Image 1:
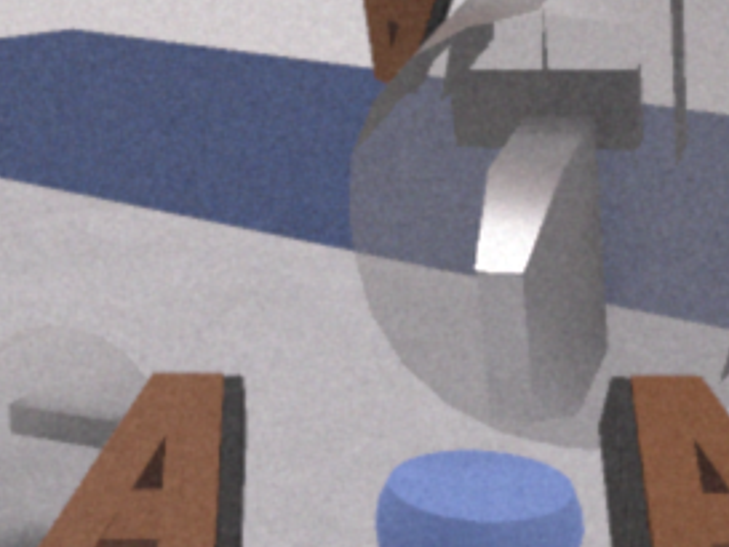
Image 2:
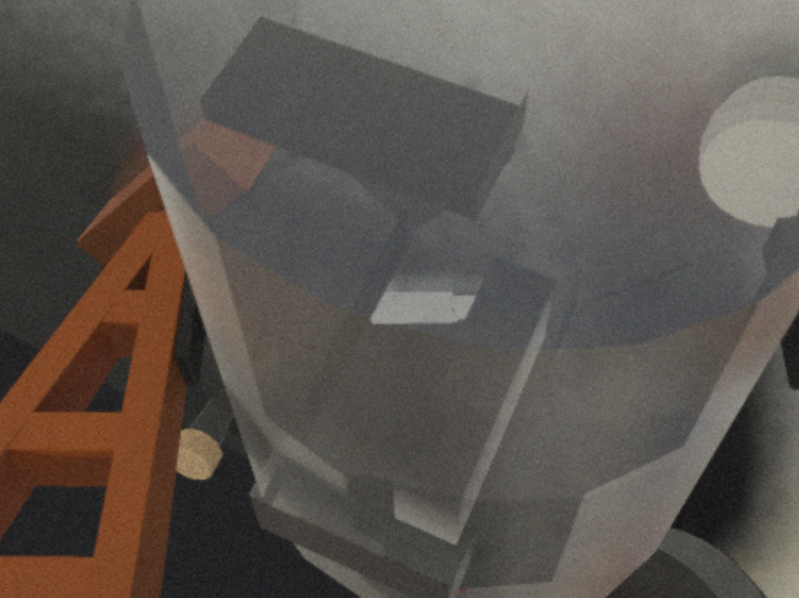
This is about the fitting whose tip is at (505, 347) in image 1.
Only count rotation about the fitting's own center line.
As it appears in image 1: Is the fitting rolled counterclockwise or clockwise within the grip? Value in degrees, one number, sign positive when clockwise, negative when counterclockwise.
-24
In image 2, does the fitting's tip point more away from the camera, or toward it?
away
